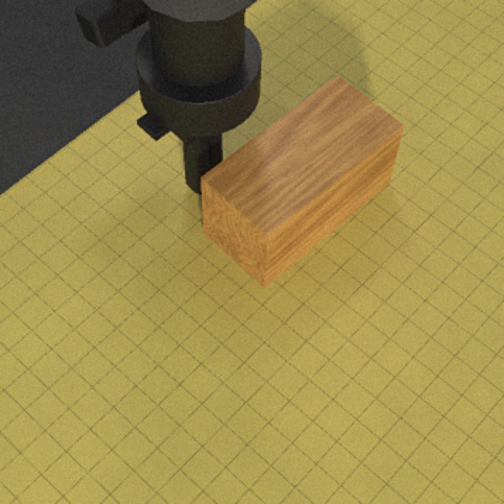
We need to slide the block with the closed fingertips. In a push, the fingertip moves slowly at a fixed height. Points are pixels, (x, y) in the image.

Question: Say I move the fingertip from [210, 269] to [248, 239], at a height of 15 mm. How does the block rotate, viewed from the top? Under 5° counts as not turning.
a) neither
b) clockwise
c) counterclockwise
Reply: a
